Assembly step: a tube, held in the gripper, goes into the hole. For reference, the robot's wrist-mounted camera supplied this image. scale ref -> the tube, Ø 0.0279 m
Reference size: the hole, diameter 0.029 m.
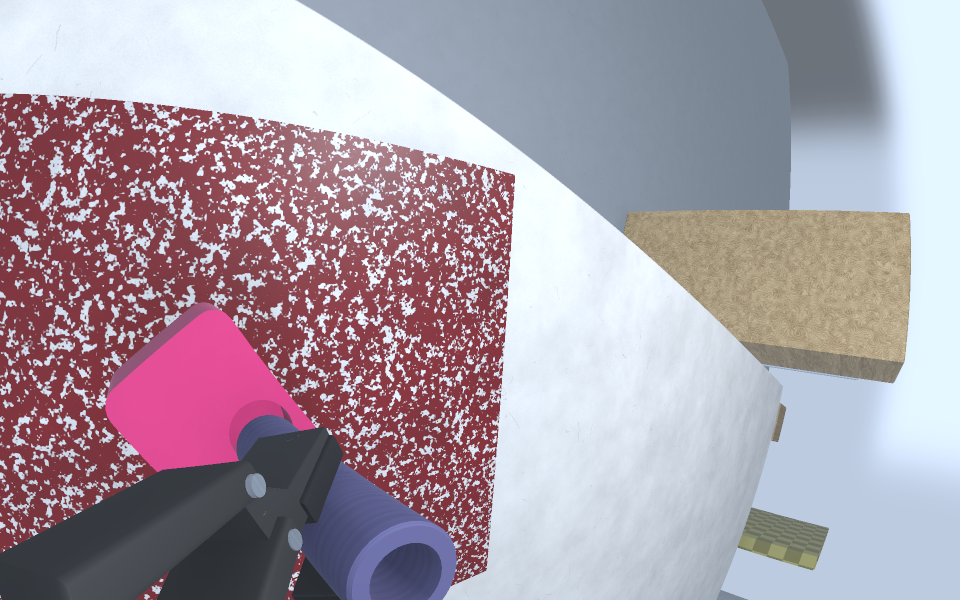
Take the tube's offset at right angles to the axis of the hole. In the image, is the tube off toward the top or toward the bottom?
Bottom

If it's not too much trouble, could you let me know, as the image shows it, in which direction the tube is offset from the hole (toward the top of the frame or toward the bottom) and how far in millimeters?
Toward the bottom of the frame, 3 mm

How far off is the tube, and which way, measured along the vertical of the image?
3 mm toward the bottom

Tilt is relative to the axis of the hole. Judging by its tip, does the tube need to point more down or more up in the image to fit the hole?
up

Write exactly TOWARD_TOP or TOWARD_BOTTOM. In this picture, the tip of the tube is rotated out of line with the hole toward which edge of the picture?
TOWARD_BOTTOM

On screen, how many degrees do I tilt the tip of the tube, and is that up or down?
5°, up
